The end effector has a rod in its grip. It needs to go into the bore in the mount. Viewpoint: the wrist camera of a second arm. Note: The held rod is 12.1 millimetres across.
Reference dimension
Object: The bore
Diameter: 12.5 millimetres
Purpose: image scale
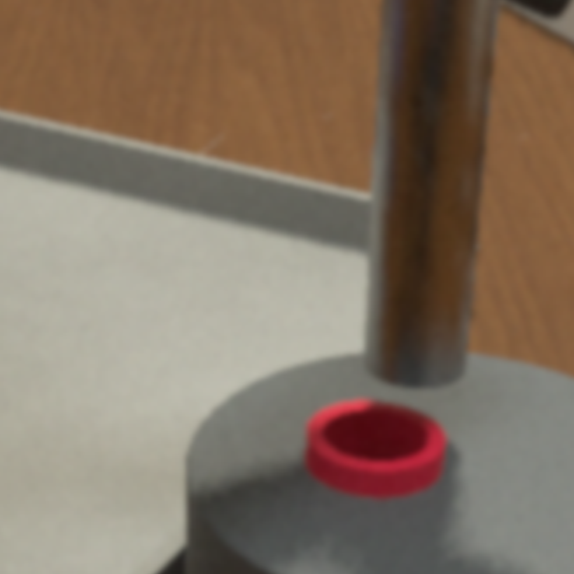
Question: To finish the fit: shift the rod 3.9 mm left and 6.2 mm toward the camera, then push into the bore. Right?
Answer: Yes. It's already straight, so go ahead.
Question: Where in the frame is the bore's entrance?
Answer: (376, 434)
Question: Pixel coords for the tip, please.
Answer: (414, 365)
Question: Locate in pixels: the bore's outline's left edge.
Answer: (322, 430)
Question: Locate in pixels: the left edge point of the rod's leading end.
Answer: (362, 361)
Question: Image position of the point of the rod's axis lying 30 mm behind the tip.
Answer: (432, 109)
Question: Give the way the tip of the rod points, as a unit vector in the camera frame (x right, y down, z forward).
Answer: [-0.07, 0.82, 0.56]
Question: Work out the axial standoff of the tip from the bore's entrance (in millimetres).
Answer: 6.1 mm
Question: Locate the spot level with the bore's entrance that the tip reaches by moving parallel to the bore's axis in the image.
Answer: (410, 411)
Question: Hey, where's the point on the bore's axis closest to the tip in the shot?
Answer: (379, 387)
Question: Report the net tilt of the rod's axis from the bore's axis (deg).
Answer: 0.9°
